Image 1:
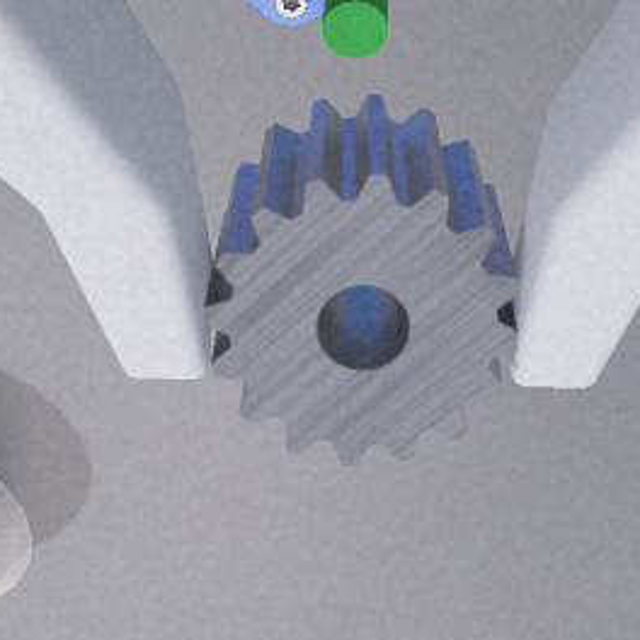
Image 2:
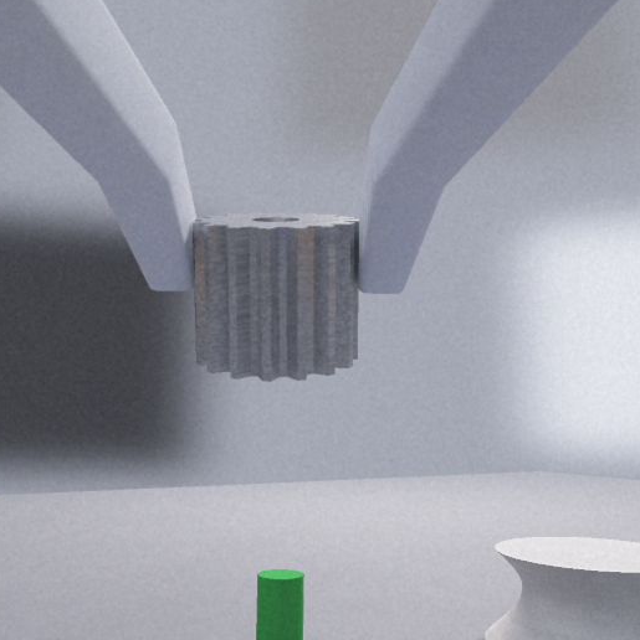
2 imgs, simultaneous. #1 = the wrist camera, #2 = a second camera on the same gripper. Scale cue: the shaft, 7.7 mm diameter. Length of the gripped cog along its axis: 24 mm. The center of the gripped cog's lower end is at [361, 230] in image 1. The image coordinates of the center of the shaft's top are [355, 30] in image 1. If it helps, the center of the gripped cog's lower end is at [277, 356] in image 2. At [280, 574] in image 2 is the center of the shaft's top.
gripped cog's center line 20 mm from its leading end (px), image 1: [362, 311]
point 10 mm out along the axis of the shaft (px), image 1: [353, 82]
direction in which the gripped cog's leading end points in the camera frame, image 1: [0.01, -0.50, 0.86]
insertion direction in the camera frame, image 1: [0.02, -0.78, 0.63]
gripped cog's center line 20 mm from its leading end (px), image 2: [276, 240]
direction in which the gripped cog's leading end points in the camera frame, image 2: [0.00, 0.98, 0.18]
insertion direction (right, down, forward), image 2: [-0.01, 0.98, -0.18]
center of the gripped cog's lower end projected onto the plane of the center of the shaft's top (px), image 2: [272, 575]
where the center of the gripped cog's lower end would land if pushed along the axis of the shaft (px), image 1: [366, 24]

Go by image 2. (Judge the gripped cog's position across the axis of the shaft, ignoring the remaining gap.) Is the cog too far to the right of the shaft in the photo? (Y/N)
N

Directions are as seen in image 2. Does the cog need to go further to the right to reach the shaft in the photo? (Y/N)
Y

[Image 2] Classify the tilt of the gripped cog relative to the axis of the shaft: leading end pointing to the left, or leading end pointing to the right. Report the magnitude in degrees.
right, 1°

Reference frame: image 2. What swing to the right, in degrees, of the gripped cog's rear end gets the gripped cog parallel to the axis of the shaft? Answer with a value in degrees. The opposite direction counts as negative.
1

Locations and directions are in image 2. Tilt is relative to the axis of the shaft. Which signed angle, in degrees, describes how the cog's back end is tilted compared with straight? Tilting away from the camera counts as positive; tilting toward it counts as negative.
-21°

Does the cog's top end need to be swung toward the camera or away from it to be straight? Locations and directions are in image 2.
The top end needs to be swung away from the camera.

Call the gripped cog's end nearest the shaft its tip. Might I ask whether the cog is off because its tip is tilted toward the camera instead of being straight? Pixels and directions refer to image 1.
No

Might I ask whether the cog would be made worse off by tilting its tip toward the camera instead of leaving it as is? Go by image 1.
No
